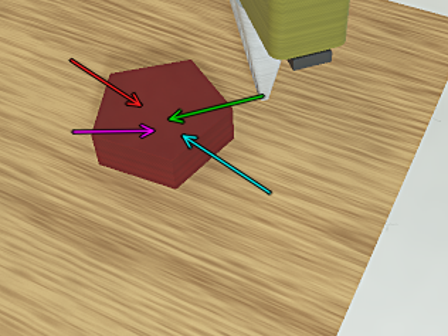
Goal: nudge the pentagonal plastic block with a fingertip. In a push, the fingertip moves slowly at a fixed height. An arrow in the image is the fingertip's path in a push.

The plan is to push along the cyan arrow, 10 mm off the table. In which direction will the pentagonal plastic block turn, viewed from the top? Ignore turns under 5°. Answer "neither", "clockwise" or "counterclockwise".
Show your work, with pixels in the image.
The push goes from (269, 192) to (183, 136).
In the image, it goes mostly left.
The center of mass is at (161, 120).
The push's line passes through the center of mass.
Pushing left, through the center of mass, slides it with almost no turn.
Answer: neither
